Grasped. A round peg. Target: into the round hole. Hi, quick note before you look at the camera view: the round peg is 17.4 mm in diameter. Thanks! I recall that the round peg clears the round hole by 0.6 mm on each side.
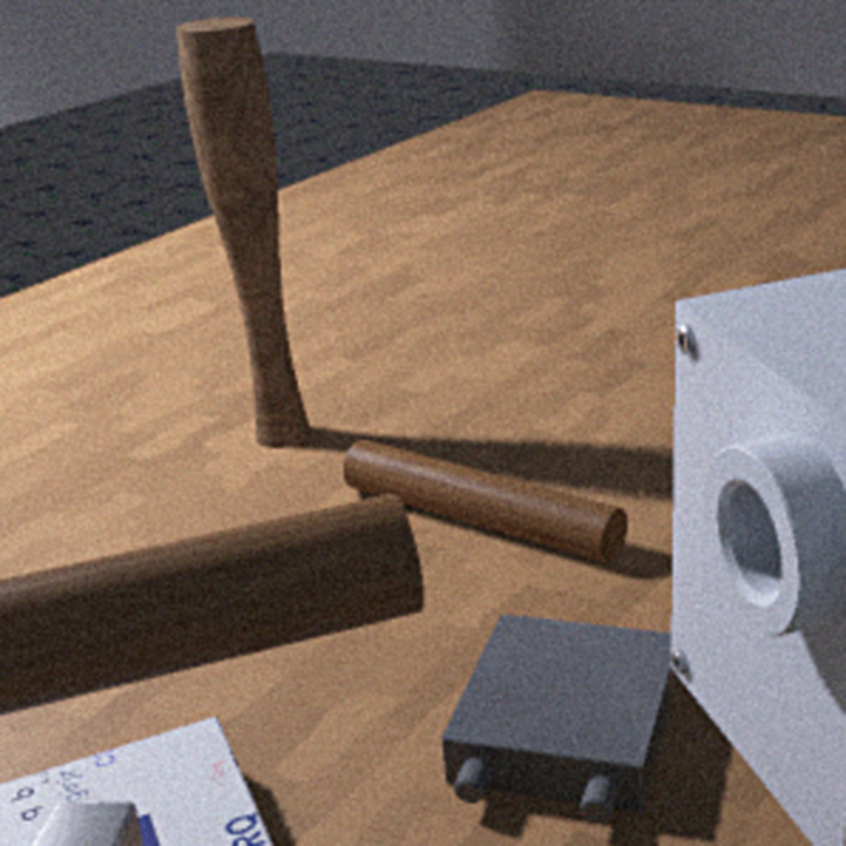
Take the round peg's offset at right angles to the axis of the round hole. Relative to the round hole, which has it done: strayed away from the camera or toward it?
toward
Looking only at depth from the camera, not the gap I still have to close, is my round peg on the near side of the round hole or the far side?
It's on the near side.
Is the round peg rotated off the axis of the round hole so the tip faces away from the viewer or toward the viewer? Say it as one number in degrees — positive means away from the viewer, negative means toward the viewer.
0
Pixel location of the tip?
[406, 553]
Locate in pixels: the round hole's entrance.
[748, 542]
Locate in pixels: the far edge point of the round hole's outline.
[724, 546]
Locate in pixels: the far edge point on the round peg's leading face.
[396, 557]
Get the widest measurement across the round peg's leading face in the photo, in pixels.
122
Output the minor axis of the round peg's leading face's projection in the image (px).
23
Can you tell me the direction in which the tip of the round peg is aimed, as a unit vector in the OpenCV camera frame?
[0.94, -0.22, 0.26]
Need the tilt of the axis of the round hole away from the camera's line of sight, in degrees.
64
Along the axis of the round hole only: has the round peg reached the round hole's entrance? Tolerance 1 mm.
no
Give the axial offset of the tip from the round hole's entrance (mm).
57
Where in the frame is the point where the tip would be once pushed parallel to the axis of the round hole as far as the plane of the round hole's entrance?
[759, 470]
